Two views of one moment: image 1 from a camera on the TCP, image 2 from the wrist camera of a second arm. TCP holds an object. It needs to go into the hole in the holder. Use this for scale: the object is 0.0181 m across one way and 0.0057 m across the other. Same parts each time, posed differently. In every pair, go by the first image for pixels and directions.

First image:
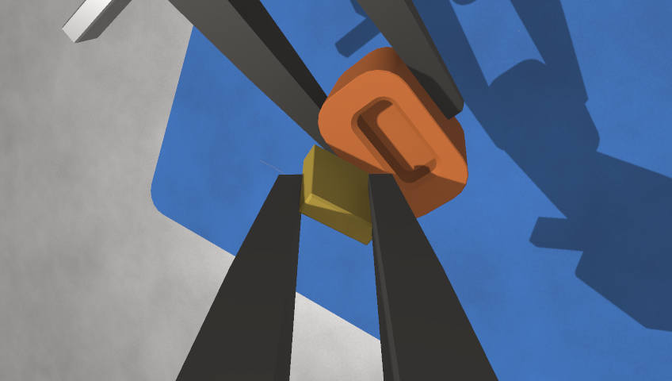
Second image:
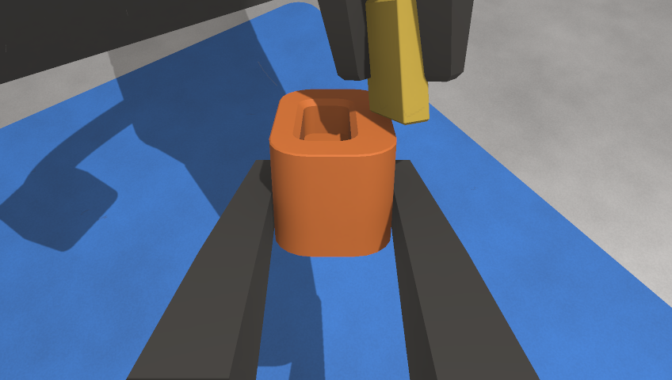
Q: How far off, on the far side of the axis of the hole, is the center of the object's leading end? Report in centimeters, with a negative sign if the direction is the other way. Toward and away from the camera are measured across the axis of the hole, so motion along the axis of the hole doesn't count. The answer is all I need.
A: 1.0
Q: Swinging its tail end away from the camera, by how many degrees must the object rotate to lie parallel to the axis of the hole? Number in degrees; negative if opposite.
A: -1
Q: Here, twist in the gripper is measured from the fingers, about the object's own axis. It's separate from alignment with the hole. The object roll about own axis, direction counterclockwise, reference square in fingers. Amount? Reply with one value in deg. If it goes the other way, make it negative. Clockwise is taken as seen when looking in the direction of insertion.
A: -32

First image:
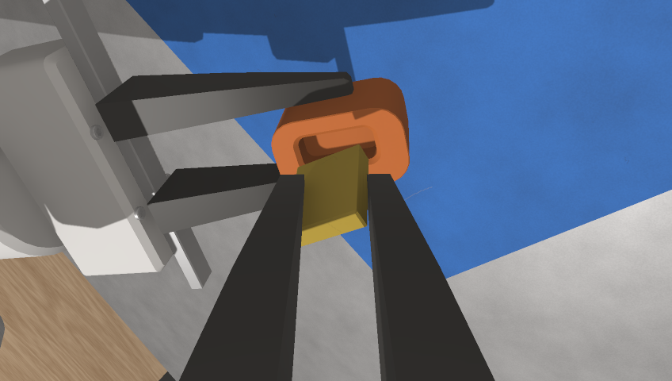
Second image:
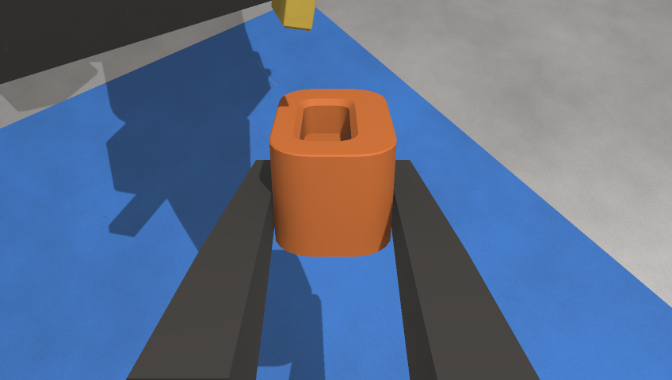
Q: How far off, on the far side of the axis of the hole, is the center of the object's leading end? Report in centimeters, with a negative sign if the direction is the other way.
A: -0.8
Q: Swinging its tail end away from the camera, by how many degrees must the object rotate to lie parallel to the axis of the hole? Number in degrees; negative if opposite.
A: -9
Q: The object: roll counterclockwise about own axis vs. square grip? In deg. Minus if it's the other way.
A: 28

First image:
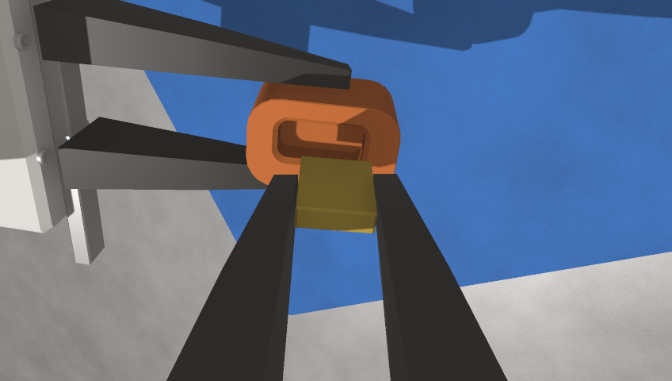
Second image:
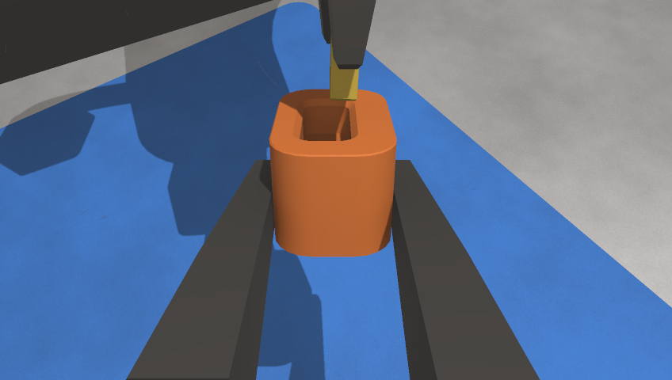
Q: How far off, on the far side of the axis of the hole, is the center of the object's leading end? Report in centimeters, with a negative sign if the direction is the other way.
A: 0.4
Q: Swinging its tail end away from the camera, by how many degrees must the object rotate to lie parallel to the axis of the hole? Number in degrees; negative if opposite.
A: -2
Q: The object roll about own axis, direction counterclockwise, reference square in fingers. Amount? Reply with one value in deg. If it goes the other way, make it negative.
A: -6

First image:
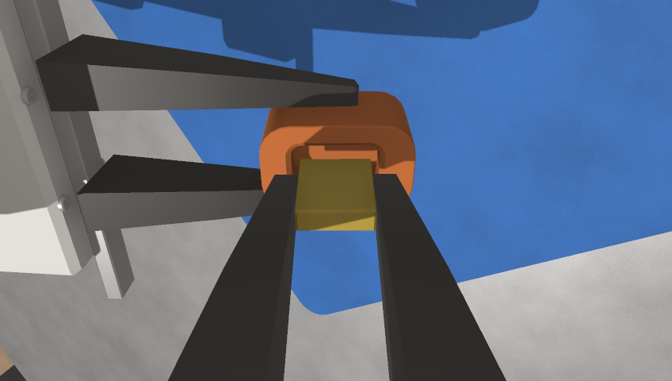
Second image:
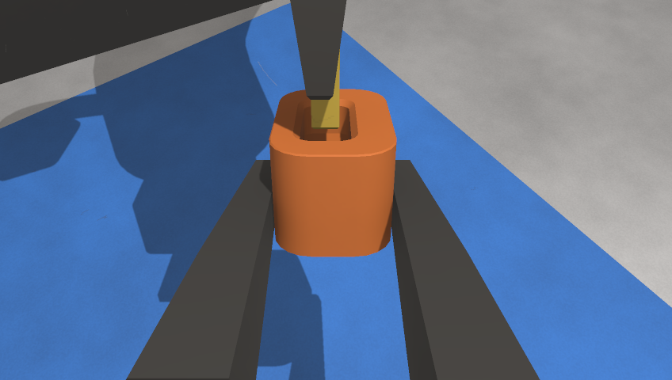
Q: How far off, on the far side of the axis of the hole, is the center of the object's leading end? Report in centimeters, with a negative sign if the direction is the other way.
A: 0.0
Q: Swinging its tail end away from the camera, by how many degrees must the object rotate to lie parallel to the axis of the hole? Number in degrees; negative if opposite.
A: 0
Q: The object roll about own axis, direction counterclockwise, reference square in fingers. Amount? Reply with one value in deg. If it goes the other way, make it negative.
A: 0

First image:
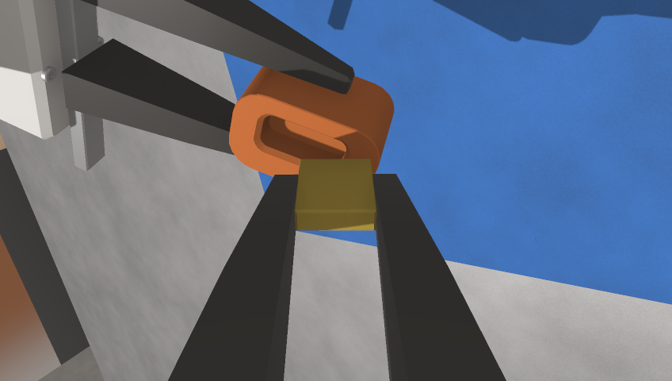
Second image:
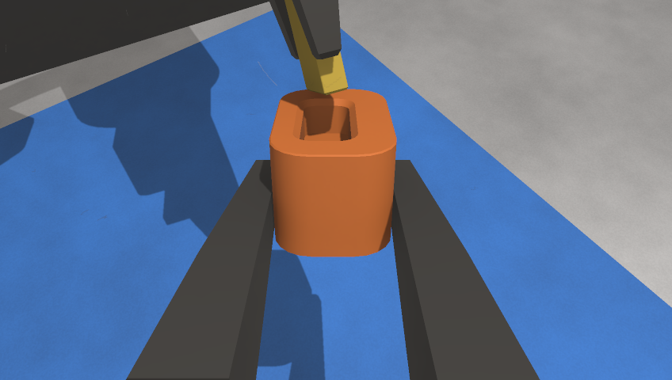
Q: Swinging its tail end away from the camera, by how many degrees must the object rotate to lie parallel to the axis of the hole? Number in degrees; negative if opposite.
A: 14
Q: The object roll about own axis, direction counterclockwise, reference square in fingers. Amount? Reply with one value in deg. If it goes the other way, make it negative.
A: 0

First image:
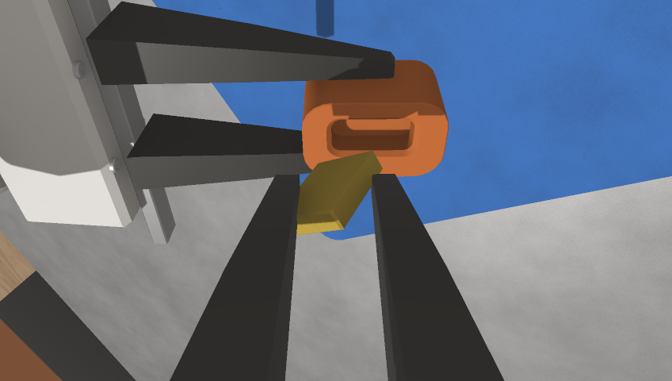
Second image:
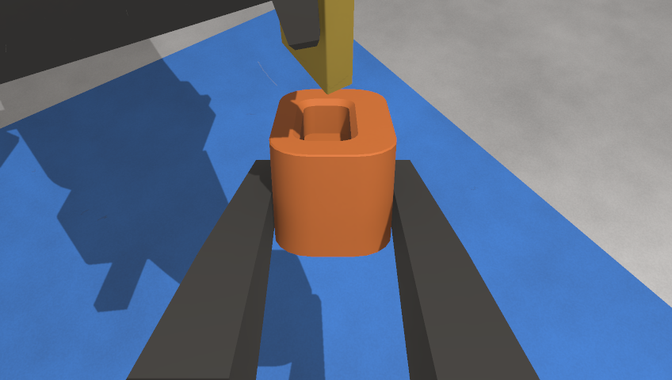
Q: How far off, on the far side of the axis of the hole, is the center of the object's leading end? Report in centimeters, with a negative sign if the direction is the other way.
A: -0.2
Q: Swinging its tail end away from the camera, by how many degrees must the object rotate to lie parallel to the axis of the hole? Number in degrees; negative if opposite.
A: 3
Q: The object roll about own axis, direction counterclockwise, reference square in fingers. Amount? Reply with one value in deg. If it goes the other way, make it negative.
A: 31
